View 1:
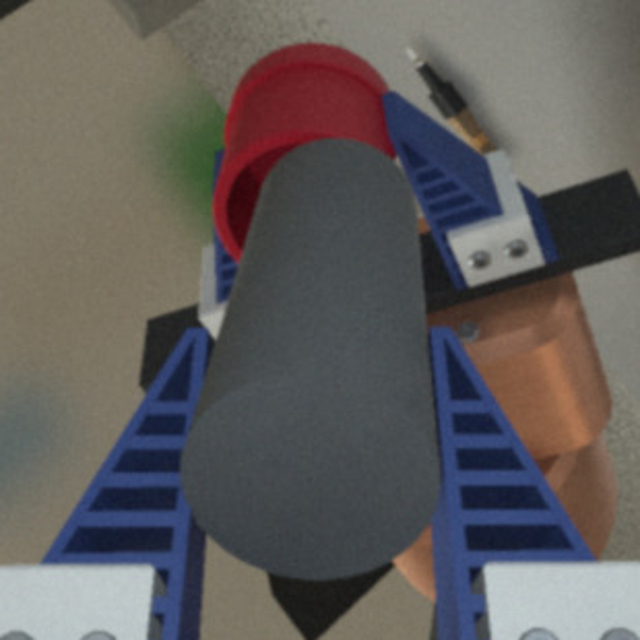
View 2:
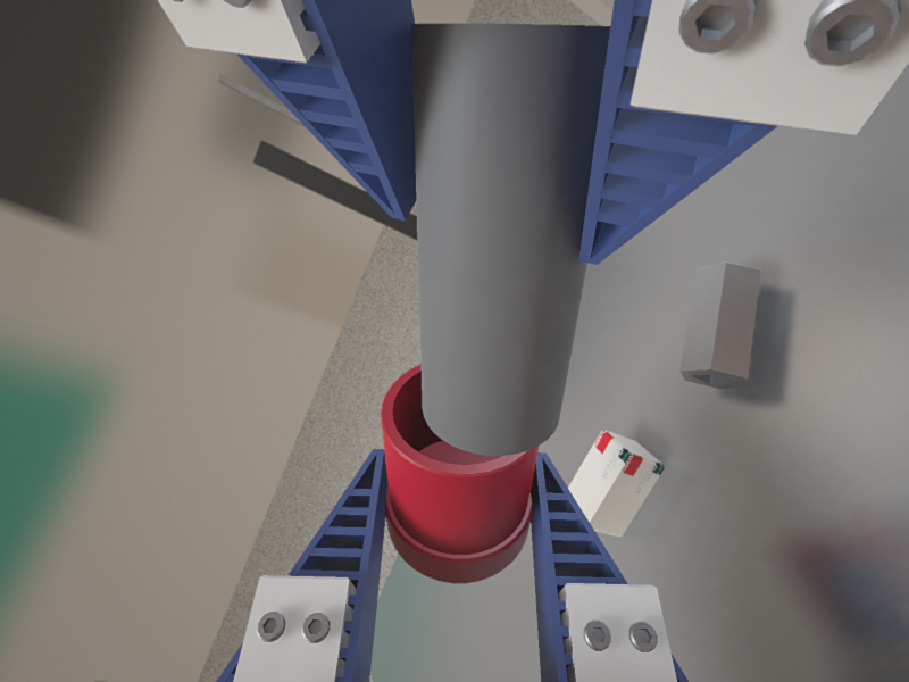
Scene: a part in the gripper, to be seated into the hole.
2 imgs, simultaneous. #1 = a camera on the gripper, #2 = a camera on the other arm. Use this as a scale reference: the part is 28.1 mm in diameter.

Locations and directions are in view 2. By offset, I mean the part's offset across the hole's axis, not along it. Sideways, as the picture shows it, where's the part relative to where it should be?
Too far right

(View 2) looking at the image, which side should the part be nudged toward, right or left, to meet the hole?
left

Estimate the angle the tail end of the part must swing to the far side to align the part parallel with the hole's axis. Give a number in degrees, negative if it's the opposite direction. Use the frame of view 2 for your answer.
-6

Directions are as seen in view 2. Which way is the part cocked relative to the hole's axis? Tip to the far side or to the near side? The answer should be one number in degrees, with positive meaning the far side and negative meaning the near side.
-6
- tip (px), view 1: [337, 211]
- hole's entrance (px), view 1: [306, 214]
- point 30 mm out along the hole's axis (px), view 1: [298, 321]
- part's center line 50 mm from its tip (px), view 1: [318, 393]
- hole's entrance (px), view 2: [462, 407]
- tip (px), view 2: [490, 405]
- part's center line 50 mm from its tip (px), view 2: [509, 146]
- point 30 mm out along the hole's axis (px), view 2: [467, 283]
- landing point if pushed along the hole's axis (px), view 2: [490, 410]
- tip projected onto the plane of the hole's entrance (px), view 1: [337, 206]
